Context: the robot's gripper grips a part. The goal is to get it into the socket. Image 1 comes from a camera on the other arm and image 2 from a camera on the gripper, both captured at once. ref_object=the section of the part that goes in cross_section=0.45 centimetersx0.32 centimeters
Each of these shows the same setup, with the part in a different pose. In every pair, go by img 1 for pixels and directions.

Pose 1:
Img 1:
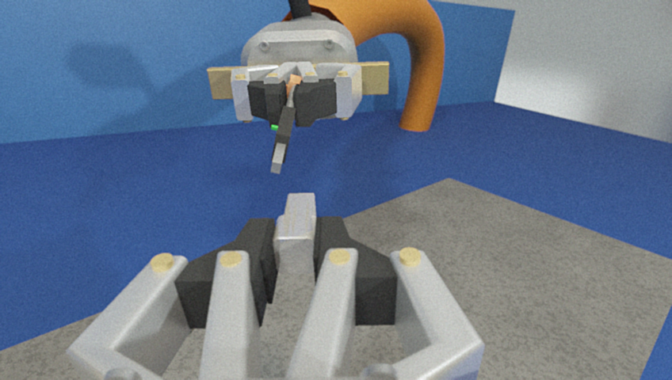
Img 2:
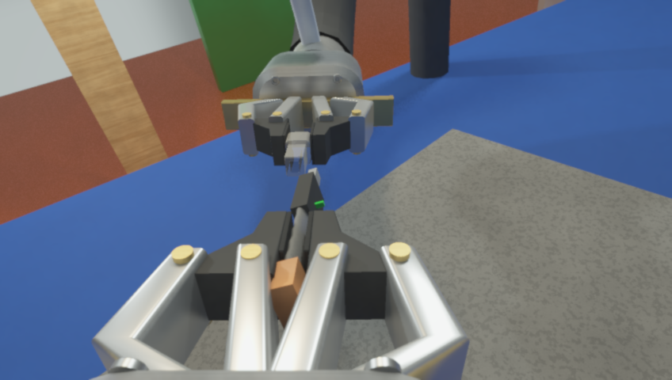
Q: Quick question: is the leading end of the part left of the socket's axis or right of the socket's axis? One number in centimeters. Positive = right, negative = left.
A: -1.08
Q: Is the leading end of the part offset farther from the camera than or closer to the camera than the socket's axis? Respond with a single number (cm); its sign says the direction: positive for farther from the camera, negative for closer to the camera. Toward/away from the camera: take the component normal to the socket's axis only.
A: -0.22
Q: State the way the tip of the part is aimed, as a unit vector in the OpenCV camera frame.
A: [0.00, 0.59, -0.81]

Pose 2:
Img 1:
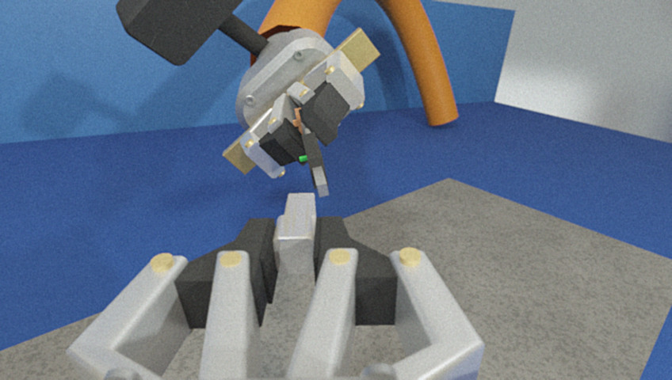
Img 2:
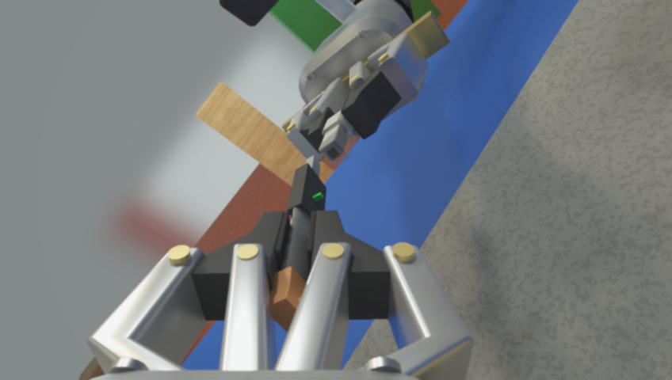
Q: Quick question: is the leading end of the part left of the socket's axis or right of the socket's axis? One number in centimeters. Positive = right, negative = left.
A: 0.59
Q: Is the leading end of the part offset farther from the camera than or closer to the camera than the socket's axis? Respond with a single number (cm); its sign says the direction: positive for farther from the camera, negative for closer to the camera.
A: -0.40
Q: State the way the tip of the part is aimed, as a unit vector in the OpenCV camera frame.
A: [0.16, 0.46, -0.87]

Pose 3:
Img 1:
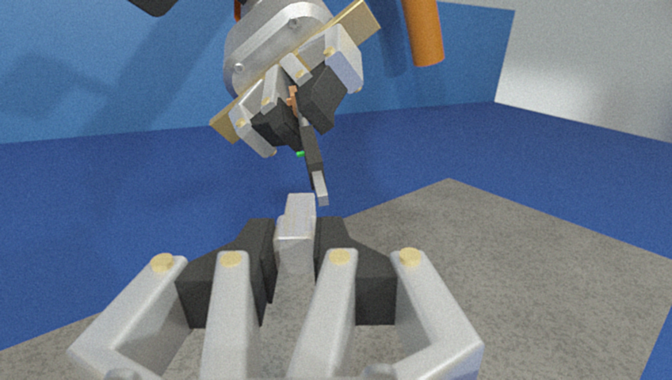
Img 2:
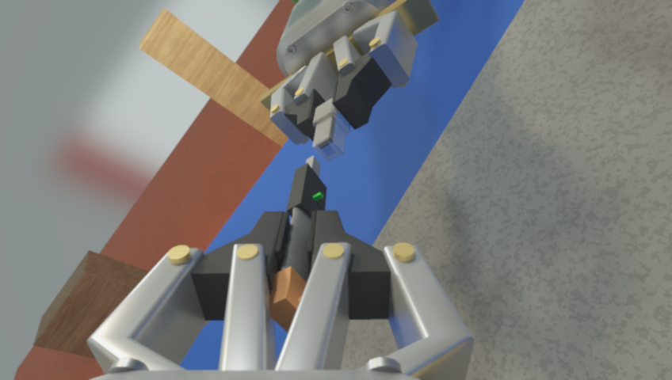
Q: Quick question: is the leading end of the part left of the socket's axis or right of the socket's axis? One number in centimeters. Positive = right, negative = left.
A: 0.63
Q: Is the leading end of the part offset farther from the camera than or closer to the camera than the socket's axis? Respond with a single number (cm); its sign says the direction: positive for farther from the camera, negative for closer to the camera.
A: -0.11
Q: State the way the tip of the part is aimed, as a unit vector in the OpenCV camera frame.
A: [0.19, 0.63, -0.76]

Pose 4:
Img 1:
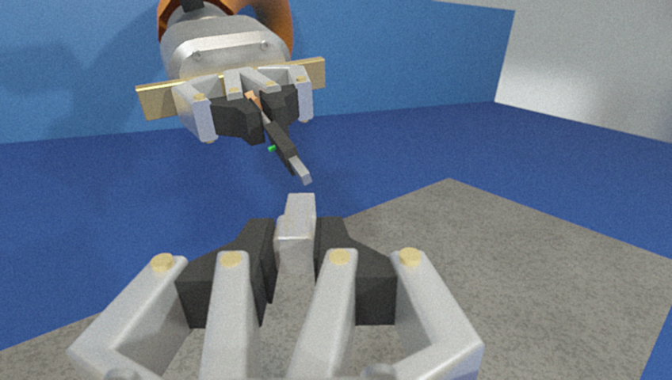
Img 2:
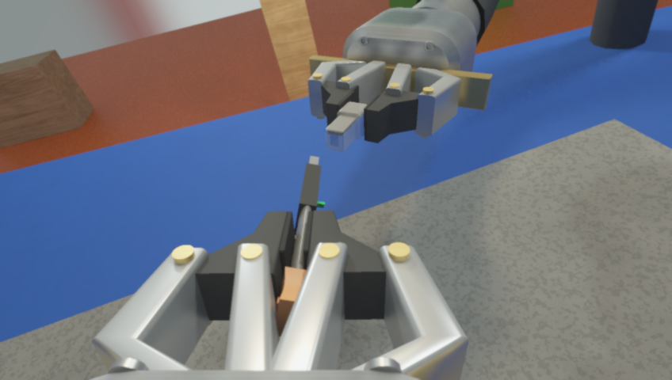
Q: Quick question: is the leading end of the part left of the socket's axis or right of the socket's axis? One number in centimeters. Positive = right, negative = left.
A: 0.02
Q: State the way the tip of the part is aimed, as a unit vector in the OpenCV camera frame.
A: [0.43, 0.52, -0.74]

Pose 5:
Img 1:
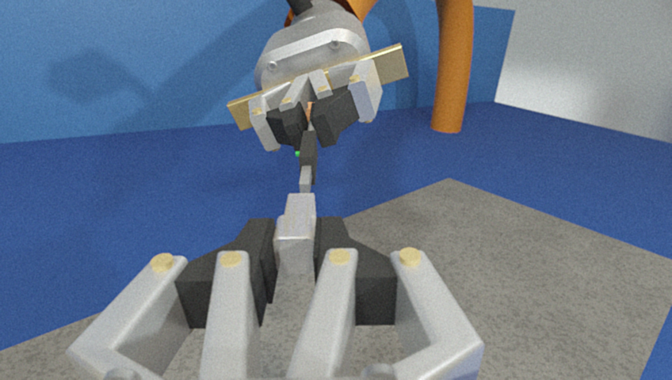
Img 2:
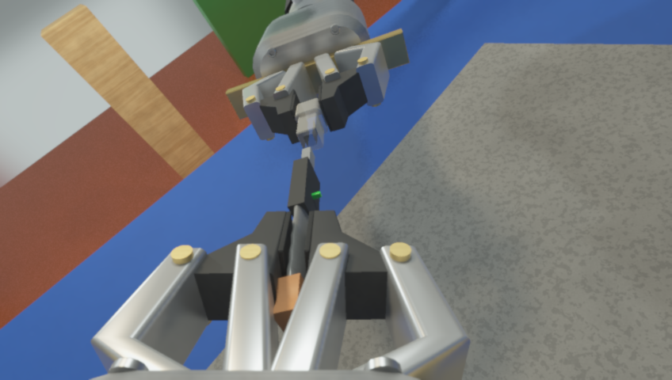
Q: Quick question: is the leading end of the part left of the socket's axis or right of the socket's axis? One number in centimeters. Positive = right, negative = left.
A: 0.00
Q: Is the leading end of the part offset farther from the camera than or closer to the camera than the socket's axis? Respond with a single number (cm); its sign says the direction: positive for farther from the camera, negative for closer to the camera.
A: -0.02
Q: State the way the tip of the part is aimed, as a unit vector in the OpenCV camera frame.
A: [0.00, 0.51, -0.86]

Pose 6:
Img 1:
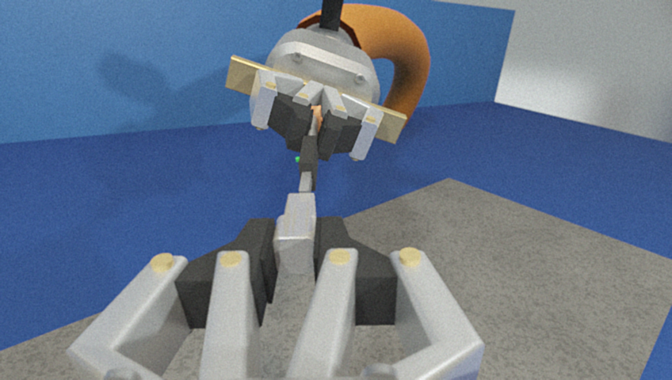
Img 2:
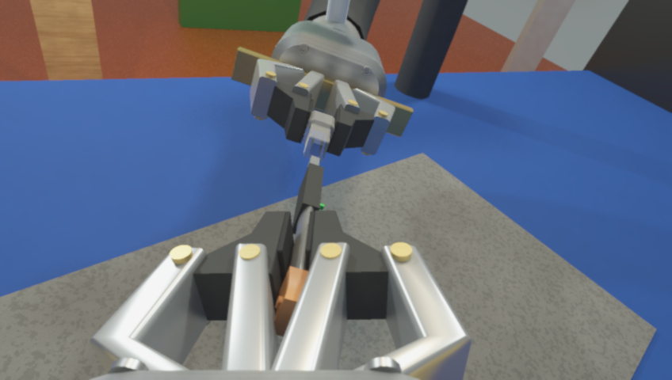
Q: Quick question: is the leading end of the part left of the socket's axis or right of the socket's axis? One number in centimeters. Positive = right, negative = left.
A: 0.02
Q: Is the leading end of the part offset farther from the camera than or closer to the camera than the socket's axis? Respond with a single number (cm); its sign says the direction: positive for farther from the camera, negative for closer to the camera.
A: 0.12
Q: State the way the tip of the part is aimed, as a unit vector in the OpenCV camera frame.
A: [0.00, 0.51, -0.86]
